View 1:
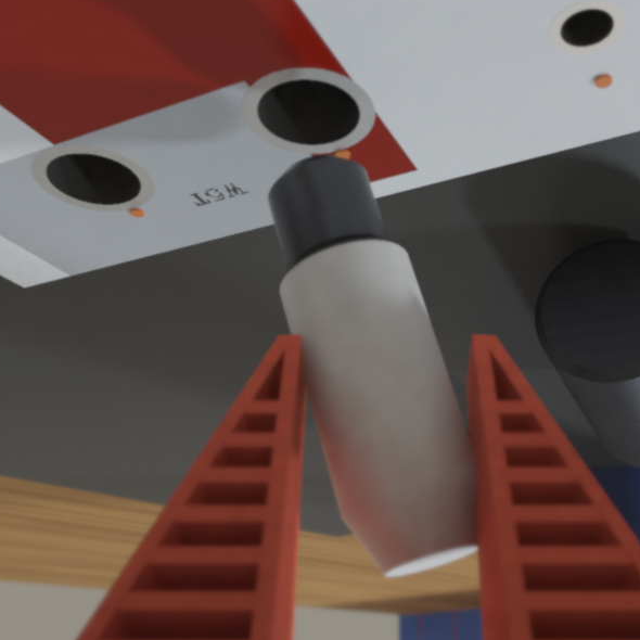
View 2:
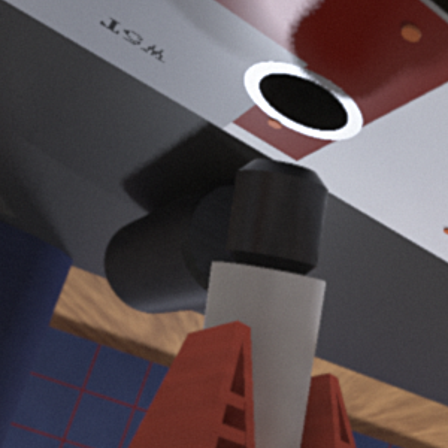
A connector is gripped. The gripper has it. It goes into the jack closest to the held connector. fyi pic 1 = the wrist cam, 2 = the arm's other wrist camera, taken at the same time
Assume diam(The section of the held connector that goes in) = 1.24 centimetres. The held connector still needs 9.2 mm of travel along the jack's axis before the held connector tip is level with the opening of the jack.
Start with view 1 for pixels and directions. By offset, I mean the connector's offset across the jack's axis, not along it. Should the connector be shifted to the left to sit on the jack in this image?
Yes
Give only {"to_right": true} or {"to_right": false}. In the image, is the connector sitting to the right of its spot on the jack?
{"to_right": true}
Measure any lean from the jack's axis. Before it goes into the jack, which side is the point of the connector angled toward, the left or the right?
It's angled toward the left.
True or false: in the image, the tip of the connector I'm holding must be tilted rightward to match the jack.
True
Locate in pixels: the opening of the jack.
x=308, y=113
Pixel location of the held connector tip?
x=314, y=177
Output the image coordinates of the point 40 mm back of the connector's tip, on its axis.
x=409, y=488
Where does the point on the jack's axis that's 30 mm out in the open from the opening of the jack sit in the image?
x=301, y=335
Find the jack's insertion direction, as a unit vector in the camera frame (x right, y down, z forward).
[0.00, -0.94, 0.34]
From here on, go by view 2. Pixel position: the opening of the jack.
x=303, y=103
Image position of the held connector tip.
x=285, y=168
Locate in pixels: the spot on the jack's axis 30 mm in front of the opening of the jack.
x=229, y=309
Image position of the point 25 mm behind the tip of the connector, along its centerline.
x=258, y=352
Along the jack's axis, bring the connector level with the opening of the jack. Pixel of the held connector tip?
x=307, y=107
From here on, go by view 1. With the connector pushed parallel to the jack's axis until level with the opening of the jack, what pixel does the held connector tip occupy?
x=316, y=114
